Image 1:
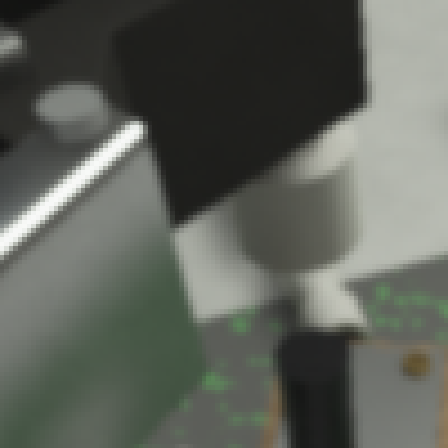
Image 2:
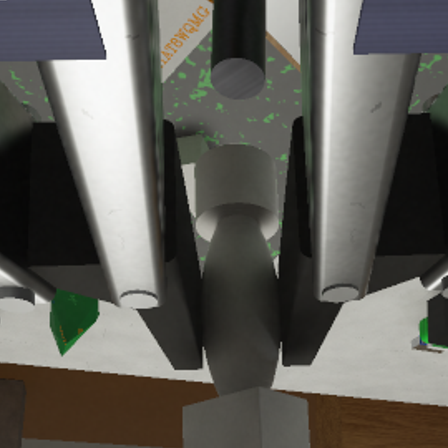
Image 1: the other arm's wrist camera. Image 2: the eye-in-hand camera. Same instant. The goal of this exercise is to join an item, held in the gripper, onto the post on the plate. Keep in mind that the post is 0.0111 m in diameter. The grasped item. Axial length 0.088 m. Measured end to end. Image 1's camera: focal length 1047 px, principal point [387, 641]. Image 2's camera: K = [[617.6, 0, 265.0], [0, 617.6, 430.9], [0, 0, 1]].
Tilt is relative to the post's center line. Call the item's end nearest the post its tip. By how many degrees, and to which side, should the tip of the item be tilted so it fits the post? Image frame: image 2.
3° to the right

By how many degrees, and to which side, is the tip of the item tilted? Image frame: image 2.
3° to the left

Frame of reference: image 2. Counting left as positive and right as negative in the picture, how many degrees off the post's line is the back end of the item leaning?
-3°
